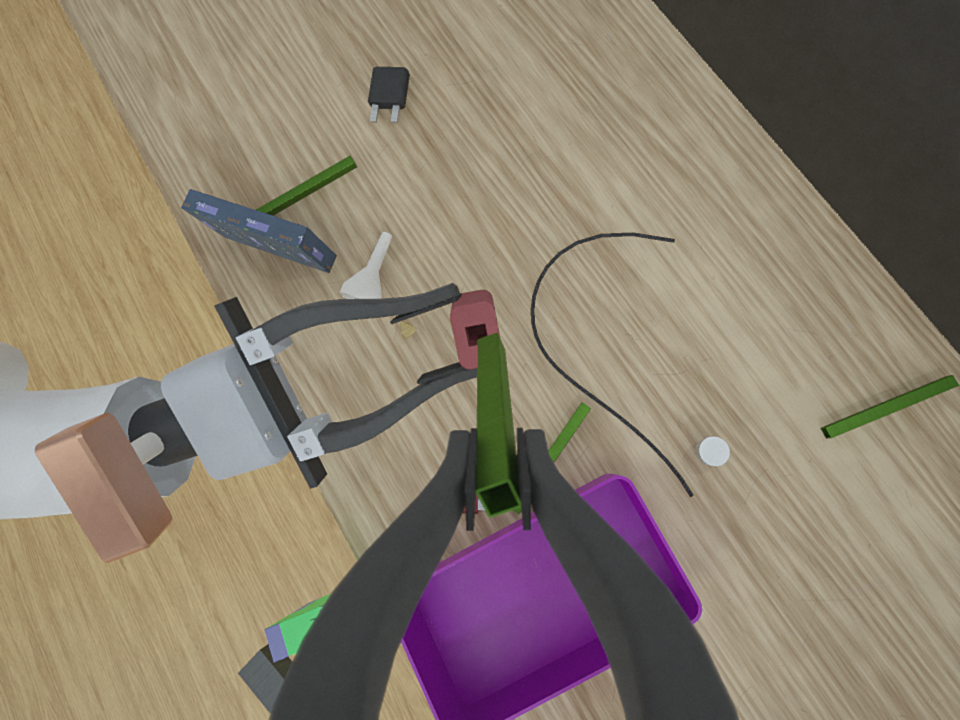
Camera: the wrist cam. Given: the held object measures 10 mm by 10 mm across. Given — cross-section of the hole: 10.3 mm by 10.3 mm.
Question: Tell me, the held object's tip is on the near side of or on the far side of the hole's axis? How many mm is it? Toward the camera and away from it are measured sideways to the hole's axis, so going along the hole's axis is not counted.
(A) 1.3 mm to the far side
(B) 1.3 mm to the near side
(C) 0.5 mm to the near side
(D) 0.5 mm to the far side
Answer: B
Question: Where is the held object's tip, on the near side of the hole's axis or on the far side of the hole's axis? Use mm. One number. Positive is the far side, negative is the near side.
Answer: -1.3
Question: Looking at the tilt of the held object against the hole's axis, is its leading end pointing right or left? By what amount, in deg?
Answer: 0.9 degrees right
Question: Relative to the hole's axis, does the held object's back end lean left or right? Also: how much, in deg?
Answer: 0.9 degrees left
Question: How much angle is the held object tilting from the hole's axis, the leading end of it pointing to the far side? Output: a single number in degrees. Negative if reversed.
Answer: -5.6
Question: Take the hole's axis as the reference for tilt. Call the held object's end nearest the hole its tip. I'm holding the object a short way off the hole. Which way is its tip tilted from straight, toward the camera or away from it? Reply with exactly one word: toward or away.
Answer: toward
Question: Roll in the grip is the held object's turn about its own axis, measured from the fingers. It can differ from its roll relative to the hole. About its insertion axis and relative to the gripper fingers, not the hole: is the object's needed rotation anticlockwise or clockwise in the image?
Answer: clockwise
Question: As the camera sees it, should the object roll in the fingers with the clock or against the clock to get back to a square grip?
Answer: with the clock
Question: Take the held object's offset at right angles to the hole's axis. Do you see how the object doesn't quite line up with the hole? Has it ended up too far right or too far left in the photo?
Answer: It's ended up too far right.
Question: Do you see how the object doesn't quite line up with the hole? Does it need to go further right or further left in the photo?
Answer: It needs to go further left.
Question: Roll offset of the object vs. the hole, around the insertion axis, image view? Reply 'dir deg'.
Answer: ccw 12.3
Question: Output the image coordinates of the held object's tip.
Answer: (491, 345)
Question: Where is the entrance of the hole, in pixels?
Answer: (477, 335)
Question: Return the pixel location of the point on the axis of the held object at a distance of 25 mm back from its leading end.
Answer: (492, 368)
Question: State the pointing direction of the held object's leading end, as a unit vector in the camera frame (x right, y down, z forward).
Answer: [0.00, -0.39, 0.92]
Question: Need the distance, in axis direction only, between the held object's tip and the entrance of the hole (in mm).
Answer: 23.8
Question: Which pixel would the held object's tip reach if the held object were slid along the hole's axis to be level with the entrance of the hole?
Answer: (490, 331)
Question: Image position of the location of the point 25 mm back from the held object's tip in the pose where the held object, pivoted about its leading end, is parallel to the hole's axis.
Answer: (493, 362)
